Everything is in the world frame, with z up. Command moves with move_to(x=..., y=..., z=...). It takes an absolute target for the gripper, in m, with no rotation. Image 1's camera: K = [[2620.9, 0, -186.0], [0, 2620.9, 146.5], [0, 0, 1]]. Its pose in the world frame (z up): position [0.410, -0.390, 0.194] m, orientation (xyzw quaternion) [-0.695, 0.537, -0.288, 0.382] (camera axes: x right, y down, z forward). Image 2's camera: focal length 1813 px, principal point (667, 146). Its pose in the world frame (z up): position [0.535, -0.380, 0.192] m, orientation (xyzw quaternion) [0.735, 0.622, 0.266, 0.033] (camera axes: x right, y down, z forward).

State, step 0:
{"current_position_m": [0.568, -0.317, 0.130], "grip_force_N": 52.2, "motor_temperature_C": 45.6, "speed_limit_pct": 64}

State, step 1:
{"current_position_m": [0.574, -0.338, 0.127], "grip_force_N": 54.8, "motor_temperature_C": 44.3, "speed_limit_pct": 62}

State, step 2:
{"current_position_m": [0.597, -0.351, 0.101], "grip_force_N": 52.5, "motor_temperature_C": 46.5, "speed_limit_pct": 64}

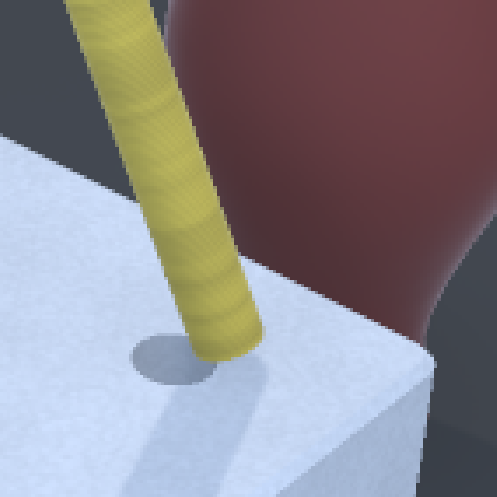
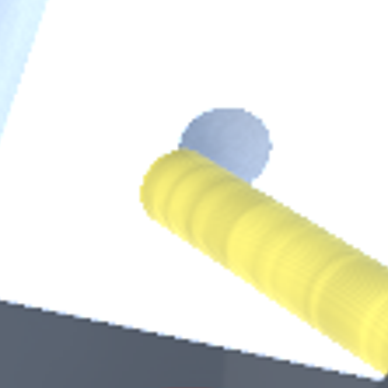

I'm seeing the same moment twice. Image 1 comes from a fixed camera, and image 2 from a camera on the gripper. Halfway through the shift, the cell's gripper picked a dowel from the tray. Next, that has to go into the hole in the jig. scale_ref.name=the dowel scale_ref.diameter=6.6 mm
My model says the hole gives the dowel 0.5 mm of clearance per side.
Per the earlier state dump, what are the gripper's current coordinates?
[0.597, -0.351, 0.101]
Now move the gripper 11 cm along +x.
move_to(x=0.707, y=-0.351, z=0.101)
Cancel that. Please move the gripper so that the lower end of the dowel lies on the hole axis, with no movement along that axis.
move_to(x=0.595, y=-0.347, z=0.101)
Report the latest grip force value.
52.5 N
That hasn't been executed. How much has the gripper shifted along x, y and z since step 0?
[0.029, -0.034, -0.029]
